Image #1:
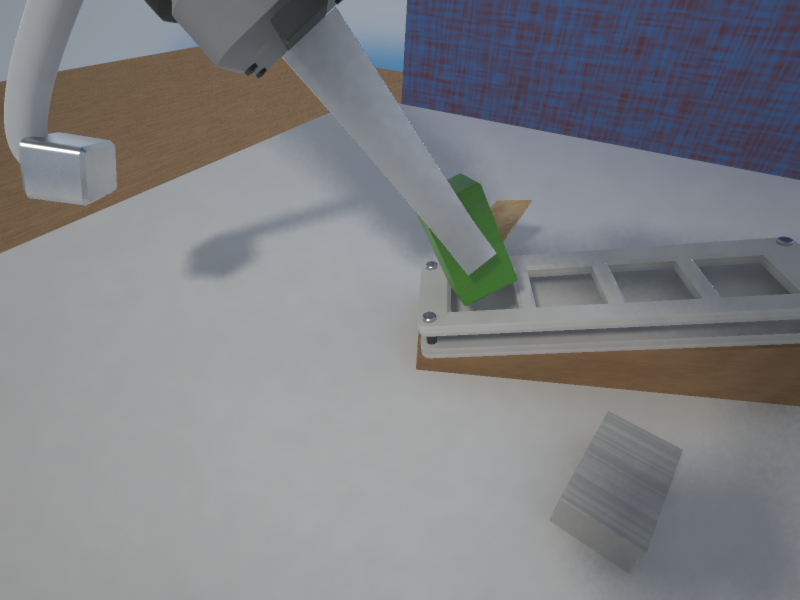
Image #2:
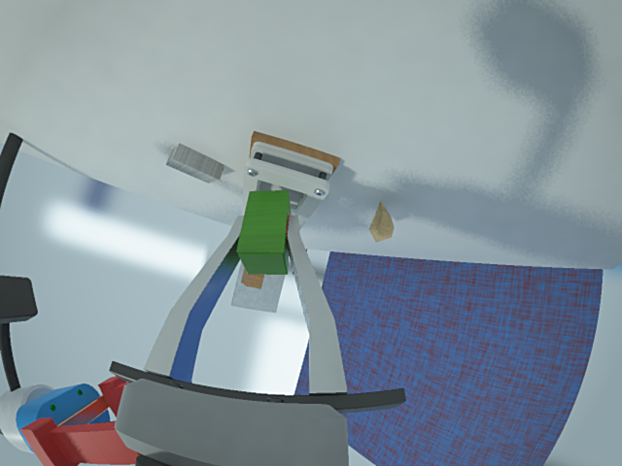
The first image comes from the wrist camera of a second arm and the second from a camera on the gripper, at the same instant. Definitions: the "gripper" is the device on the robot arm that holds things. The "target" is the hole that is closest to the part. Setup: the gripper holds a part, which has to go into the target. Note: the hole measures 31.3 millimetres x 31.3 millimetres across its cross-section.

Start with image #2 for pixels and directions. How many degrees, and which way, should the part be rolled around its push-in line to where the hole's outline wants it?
17.3° clockwise.
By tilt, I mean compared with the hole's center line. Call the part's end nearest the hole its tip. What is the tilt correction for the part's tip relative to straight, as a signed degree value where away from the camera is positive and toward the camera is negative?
-18.2°
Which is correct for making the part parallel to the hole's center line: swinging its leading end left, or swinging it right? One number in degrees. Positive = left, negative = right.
-6.2
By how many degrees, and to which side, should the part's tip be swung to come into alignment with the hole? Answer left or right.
6.2 degrees, right
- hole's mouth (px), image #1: [482, 288]
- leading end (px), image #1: [482, 283]
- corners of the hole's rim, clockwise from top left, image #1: [450, 272], [511, 268], [519, 306], [450, 310]
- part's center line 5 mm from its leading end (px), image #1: [478, 275]
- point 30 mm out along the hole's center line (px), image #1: [480, 234]
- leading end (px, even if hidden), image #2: [271, 203]
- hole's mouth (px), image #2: [279, 197]
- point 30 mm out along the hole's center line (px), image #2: [268, 236]
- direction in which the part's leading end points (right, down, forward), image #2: [0.00, -0.81, 0.59]
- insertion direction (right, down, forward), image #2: [0.19, -0.92, 0.34]
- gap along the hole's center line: 6 mm
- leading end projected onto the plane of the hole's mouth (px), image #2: [273, 196]
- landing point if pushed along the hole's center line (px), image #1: [482, 293]
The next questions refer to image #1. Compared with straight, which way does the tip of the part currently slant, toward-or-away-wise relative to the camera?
Toward the camera
